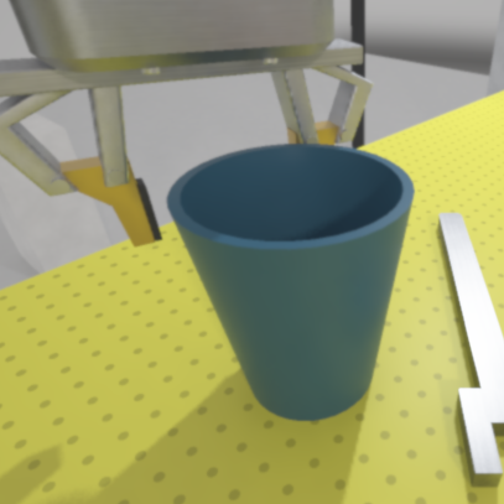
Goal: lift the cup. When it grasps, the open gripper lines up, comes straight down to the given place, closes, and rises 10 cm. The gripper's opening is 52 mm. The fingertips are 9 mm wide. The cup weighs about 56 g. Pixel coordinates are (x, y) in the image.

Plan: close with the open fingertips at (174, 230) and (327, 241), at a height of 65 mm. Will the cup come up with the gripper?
Yes.
